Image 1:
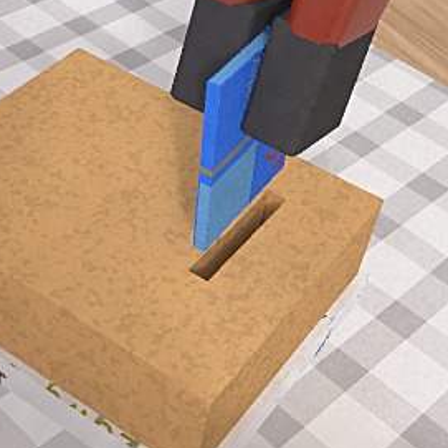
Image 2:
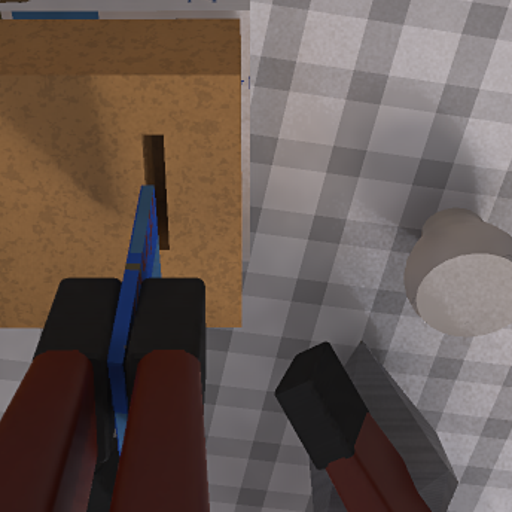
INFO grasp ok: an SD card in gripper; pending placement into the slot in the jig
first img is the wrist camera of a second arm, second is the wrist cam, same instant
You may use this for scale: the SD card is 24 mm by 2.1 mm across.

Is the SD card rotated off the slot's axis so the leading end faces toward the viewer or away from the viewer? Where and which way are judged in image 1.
away
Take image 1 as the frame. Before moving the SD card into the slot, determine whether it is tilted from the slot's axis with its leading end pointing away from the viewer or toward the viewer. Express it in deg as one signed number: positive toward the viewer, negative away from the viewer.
-4
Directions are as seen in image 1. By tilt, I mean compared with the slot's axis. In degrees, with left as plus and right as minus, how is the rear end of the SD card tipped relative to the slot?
+4°
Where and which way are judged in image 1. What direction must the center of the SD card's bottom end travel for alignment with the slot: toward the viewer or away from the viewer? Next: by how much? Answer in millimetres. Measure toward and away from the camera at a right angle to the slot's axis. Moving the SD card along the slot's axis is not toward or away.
2.2 mm away
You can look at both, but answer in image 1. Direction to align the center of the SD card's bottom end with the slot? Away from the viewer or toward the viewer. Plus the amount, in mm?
2.2 mm away
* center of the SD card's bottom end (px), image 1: (240, 205)
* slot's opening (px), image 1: (239, 233)
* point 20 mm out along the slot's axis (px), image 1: (261, 139)
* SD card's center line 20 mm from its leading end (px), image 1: (252, 107)
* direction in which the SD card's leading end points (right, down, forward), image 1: [0.01, 0.71, 0.70]
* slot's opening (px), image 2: (156, 194)
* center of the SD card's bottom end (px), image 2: (152, 237)
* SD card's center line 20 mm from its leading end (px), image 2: (134, 342)
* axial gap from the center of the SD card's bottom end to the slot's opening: 7.9 mm
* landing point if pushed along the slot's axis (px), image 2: (156, 205)
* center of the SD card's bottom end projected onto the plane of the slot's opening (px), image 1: (232, 240)
